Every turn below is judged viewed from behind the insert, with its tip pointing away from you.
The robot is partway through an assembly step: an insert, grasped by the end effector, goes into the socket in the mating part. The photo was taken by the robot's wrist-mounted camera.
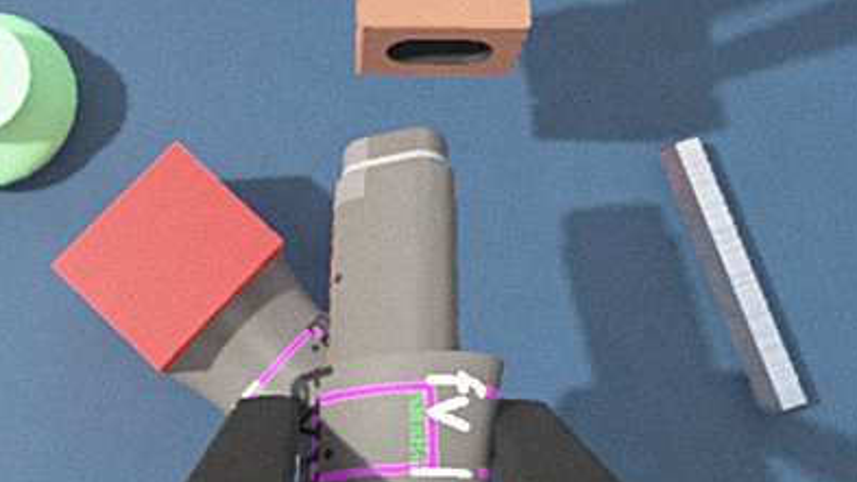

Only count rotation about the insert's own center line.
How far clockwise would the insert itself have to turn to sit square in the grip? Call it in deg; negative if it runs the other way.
25.8
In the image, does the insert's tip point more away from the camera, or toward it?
Away
